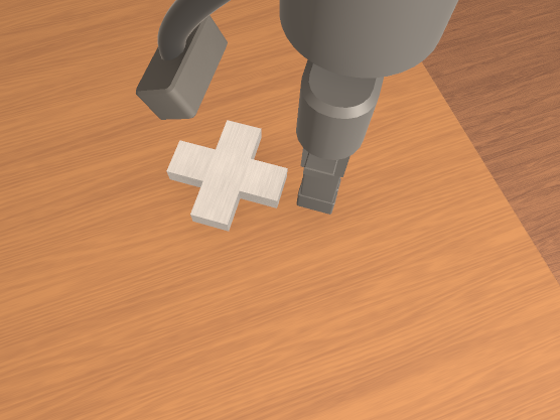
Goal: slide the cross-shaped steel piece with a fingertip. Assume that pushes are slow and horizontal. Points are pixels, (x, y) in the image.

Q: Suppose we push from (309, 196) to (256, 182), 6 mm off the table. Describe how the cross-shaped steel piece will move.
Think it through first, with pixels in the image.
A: In the image, it goes mostly left.
The center of mass is at (227, 173).
The push's line passes through the center of mass.
Pushing left, through the center of mass, slides it with almost no turn.
Answer: It slides along with almost no turn.
